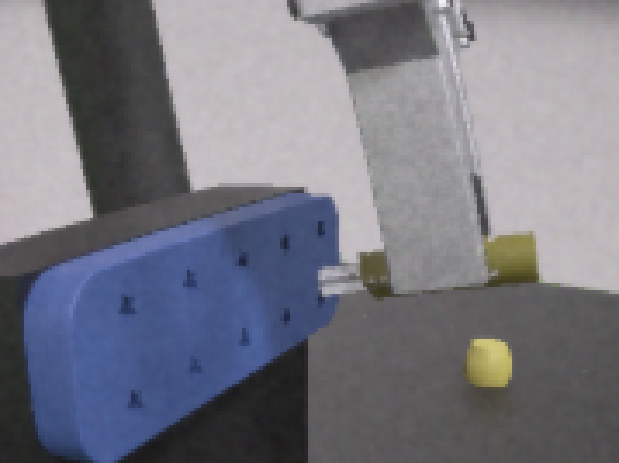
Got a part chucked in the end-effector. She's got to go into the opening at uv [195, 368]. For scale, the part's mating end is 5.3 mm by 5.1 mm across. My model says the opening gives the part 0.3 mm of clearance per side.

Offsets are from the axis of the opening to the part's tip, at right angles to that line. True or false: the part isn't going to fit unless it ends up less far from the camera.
False

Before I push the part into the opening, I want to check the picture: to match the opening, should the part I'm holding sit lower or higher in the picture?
lower

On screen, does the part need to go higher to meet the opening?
No

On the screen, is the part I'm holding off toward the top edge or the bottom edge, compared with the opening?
top

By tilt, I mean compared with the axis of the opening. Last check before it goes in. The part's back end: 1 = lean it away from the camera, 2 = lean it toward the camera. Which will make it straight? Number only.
2

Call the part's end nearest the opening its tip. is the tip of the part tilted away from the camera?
no

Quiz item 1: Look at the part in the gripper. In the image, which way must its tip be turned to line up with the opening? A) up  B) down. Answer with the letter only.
A

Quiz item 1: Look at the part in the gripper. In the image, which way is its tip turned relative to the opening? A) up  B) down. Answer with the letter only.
B
